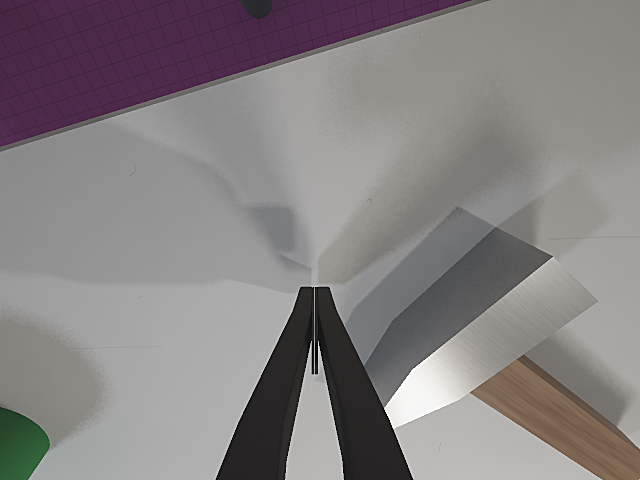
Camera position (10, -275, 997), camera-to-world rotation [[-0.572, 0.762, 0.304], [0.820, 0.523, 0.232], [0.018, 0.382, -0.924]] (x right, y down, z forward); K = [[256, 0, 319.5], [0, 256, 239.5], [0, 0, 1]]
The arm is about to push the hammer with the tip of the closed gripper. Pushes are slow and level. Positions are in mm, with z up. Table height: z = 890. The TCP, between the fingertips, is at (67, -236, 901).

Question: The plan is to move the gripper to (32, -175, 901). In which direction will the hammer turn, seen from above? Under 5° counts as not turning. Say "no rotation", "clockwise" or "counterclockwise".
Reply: clockwise

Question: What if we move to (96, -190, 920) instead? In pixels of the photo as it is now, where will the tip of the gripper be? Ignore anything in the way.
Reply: (361, 415)
